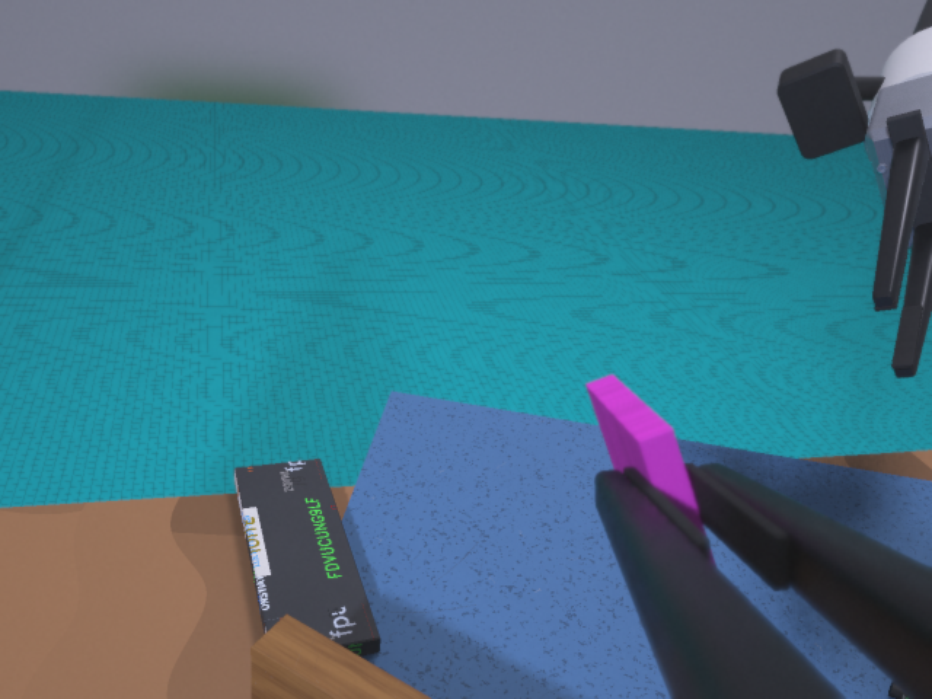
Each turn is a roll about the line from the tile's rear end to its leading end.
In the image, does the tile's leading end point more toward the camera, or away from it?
away

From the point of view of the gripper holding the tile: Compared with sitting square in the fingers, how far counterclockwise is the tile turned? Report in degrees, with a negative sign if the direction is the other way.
17

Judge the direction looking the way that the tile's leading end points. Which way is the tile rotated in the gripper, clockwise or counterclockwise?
counterclockwise

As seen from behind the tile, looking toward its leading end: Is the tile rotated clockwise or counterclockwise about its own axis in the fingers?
counterclockwise

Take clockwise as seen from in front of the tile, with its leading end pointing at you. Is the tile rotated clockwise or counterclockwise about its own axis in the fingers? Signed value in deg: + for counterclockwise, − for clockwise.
-17
